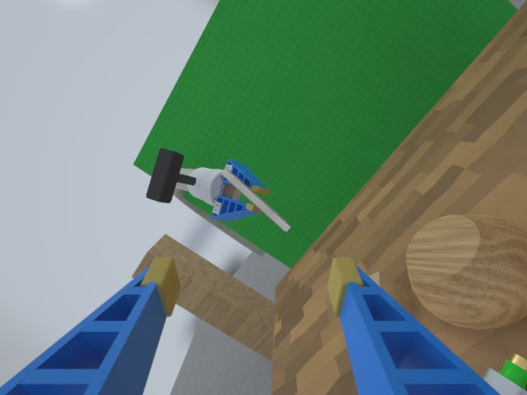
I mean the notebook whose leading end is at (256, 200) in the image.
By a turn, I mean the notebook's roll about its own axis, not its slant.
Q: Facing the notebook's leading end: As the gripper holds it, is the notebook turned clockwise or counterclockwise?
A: Clockwise
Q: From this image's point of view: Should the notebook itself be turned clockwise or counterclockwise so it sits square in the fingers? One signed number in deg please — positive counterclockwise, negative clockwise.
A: +26
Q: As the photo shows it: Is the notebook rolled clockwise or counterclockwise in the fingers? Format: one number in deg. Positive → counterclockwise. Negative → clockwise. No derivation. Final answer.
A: -26
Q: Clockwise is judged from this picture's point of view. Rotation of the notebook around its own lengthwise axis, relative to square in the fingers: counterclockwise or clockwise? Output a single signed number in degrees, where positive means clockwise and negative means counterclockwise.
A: +26
